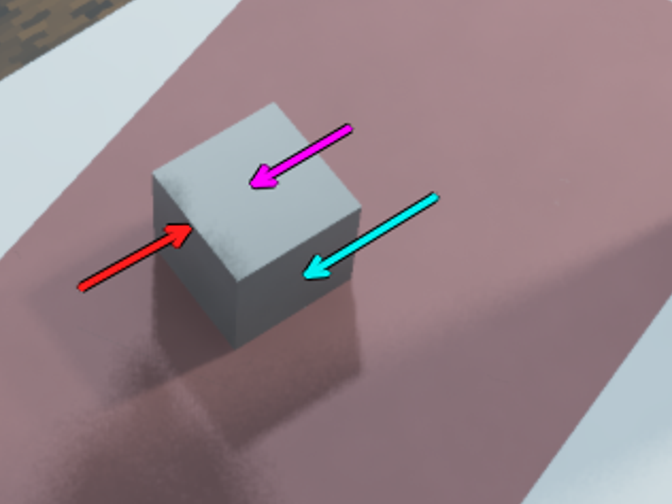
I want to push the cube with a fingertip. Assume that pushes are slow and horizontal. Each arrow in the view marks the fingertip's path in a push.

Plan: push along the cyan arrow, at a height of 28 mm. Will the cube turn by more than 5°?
Yes.
